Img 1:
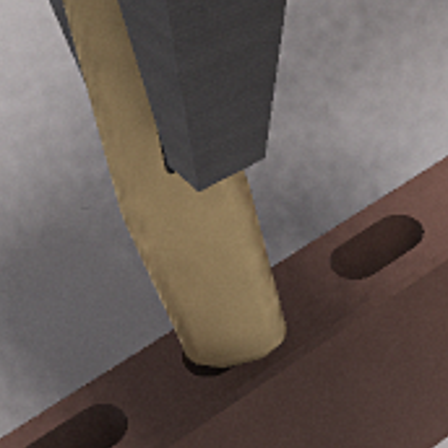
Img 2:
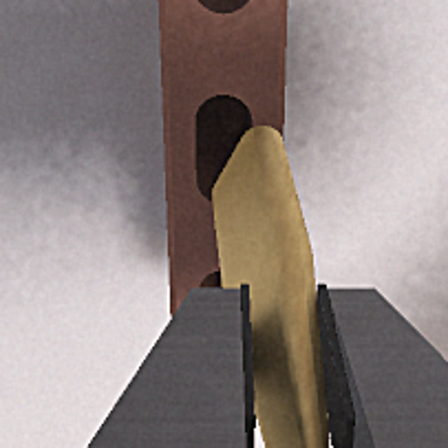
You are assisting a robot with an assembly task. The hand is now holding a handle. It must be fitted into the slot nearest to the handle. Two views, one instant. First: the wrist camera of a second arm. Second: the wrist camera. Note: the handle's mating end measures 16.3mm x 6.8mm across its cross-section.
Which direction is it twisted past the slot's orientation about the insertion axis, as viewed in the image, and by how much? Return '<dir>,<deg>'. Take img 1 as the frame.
clockwise,28

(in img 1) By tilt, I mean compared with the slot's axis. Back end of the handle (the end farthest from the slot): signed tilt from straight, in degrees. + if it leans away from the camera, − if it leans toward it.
-6°

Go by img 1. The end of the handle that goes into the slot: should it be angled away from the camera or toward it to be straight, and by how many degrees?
Toward the camera, 6°

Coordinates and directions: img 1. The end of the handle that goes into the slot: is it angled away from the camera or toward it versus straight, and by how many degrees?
Away from the camera, 6°

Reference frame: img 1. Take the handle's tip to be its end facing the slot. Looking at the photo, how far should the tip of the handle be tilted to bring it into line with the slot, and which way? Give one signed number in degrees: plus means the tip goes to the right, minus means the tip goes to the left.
-4°

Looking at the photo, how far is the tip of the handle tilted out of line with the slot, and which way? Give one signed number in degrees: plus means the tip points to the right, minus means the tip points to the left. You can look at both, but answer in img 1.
4°

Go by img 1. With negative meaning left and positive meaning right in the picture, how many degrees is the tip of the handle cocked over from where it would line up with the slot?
4°

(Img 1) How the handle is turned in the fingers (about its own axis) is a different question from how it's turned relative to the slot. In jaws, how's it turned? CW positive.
+28°

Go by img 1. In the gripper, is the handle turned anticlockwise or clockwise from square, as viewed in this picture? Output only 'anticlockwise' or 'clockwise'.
clockwise

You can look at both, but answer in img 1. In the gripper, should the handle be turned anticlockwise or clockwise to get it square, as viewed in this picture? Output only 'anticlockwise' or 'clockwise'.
anticlockwise

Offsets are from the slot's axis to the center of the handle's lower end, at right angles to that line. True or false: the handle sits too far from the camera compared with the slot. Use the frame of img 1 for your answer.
False

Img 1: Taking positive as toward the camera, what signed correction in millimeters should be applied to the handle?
-3.5 mm
